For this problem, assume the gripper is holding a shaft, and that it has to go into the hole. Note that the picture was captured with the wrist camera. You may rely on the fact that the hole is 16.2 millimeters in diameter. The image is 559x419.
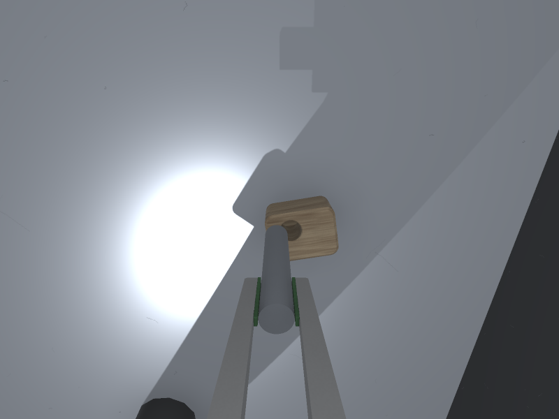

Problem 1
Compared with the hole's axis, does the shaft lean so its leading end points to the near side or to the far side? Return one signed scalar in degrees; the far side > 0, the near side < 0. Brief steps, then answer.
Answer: If it were straight, the shaft would be seen about 22° from end-on
It's seen about 23° from end-on
Its rear end leans 23 - 22 = 1° to the far side, so its leading end points to the near side
Answer: -1

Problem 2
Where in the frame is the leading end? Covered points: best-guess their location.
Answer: x=276, y=235

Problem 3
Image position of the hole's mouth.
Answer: x=290, y=231

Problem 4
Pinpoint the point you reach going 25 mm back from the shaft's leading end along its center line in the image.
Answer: x=276, y=251

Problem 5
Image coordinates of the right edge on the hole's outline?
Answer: x=301, y=230

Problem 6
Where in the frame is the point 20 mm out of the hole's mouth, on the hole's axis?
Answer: x=292, y=242

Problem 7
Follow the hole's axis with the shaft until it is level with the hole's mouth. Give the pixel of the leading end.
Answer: x=276, y=231
